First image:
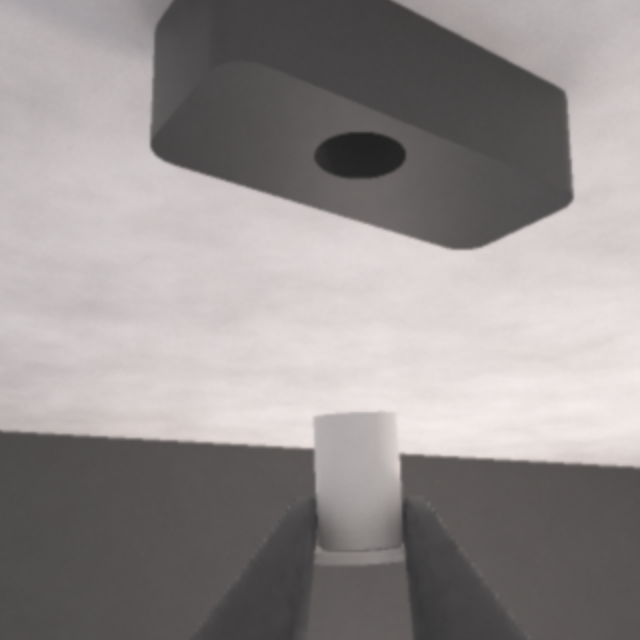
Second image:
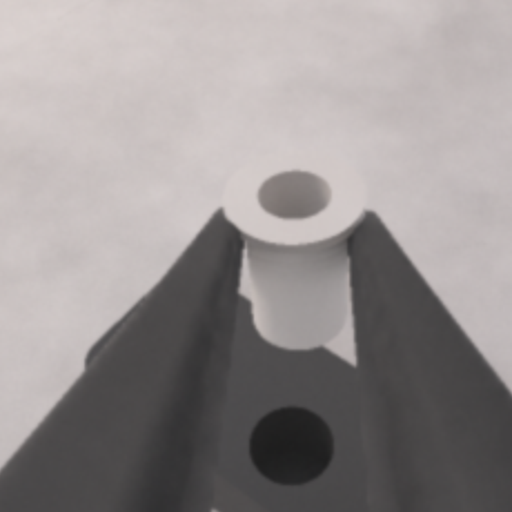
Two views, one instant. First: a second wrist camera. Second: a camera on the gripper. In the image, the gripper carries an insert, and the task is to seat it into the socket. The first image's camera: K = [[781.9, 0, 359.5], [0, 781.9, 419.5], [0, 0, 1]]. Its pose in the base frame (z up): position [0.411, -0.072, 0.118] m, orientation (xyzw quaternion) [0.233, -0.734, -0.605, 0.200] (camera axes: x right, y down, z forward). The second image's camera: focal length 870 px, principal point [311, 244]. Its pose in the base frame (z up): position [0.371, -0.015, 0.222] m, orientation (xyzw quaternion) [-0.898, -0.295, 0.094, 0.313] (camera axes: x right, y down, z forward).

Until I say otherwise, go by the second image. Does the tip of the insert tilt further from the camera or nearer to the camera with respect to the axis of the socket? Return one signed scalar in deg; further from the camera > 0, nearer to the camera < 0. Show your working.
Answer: If it were straight, the insert would be seen about 34° from end-on
It's seen about 41° from end-on
Its rear end leans 41 - 34 = 7° further from the camera, so its tip points nearer to the camera
Answer: -7
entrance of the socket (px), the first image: [360, 156]
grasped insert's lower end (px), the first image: [354, 414]
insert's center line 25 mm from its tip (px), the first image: [360, 536]
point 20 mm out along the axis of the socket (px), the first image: [361, 241]
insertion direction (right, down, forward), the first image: [-0.01, -0.98, 0.19]
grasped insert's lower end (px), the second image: [300, 313]
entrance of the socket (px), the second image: [291, 444]
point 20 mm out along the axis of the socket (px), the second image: [291, 405]
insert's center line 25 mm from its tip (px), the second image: [295, 213]
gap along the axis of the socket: 58.8 mm
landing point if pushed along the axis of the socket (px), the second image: [298, 449]
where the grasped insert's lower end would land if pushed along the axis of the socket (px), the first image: [352, 154]
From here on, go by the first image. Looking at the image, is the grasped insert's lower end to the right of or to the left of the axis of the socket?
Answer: left
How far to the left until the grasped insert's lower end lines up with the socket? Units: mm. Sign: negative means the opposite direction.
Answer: -1.7
